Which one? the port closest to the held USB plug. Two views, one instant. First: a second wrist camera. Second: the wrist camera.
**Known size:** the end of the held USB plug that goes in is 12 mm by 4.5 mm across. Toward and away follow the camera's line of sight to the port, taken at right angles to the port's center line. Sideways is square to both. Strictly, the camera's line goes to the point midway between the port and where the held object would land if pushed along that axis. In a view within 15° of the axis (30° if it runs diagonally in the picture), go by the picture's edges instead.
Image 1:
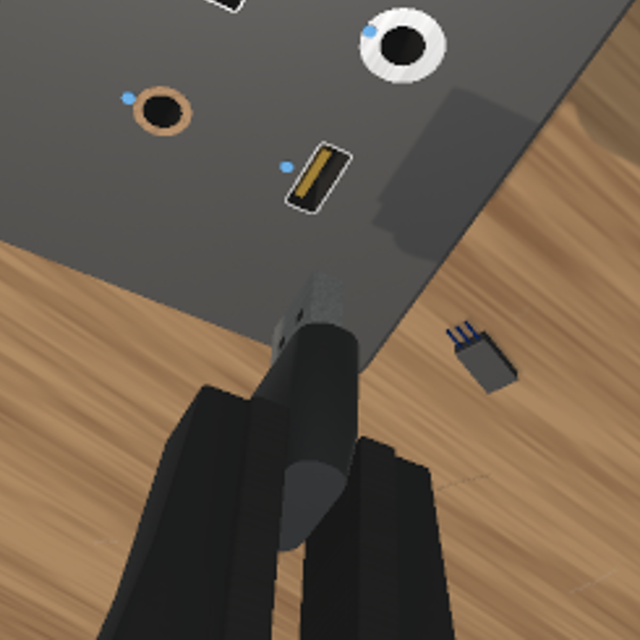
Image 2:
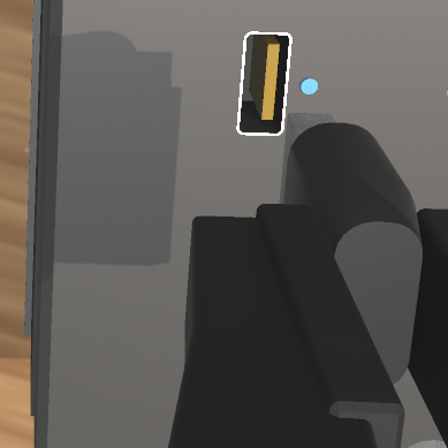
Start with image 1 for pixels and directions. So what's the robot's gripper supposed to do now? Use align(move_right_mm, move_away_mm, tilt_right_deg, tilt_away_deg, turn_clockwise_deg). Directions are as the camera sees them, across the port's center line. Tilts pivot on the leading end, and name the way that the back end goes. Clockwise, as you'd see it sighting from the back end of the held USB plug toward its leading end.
align(0.1, -0.2, 0, 0, 0)

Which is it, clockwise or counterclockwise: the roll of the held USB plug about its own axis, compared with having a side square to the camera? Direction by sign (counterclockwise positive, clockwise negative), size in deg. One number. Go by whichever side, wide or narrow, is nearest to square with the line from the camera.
-23.7
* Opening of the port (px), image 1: (318, 179)
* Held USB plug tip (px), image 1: (308, 305)
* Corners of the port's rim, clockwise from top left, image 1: (322, 142), (351, 155), (314, 214), (285, 201)
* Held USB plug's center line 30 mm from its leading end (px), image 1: (294, 497)
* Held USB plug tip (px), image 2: (304, 167)
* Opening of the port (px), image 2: (263, 84)
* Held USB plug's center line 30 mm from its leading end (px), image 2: (368, 301)
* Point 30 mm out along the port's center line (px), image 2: (308, 178)
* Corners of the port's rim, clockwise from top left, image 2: (246, 34), (289, 34), (280, 133), (238, 132)
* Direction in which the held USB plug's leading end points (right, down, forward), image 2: [0.09, -0.33, 0.94]
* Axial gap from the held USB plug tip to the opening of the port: 27.7 mm
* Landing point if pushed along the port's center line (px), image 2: (263, 82)
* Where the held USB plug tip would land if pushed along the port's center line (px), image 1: (317, 180)
